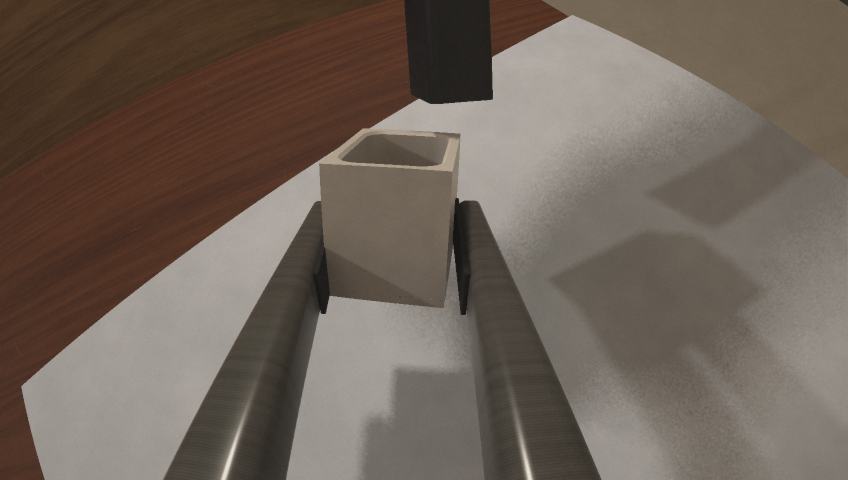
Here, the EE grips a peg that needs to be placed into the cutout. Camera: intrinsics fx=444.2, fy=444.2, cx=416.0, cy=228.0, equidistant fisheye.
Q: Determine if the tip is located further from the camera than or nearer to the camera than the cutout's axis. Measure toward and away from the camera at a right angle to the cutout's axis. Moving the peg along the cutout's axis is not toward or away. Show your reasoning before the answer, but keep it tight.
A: Tip at (449, 95), cutout at (399, 145)
Gap along the axis ≈ 10.8 mm
Pushed straight in, it lands at (447, 124)
Its miss has a component of 22.2 px further from the camera
Scale that way ≈ 0.64 px/mm
Offset = 22.2 / 0.64 = 34.7 mm
So: further
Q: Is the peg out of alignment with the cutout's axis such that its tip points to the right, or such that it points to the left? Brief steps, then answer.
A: Tip at (449, 95)
30 mm back along its center line: (444, 13)
If it were straight, that would be at (452, 13)
The difference has a component of 7.6 px to the left
At about 2.86 px/mm, that's 7.6 / 2.86 = 2.7 mm
Its rear end leans asin(2.7 / 30) = 5° that way, so its tip points to the right
So: right
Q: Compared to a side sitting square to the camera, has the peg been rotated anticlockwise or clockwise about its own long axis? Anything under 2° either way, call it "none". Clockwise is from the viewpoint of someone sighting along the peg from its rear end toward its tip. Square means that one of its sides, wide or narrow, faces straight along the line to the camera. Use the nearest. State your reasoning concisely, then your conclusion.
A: Across its tip, its midline runs from (418, 98) to (478, 93)
Square to the camera, that would run from (418, 97) to (480, 94)
So it's rolled about 17° anticlockwise
So: anticlockwise
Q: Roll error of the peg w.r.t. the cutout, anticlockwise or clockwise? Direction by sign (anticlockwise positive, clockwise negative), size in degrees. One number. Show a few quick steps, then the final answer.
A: Across its tip, its midline runs from (418, 98) to (478, 93)
Matched to the cutout, that would run from (418, 97) to (480, 95)
So it's rolled about 21° anticlockwise
So: 21
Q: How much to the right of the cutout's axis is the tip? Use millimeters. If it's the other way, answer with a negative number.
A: 15.4
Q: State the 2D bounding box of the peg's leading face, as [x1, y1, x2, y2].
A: [408, 89, 496, 104]
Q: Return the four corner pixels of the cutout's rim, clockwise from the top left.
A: (335, 160), (370, 130), (450, 135), (439, 166)
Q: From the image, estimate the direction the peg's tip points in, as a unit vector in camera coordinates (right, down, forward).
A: [0.06, 0.91, 0.42]
